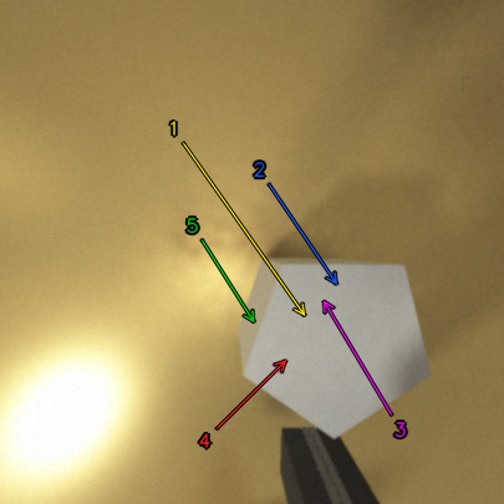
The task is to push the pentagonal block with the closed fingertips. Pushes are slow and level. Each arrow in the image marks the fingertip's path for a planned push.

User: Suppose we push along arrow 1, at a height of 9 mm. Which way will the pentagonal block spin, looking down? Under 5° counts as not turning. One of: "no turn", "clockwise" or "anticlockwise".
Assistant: no turn
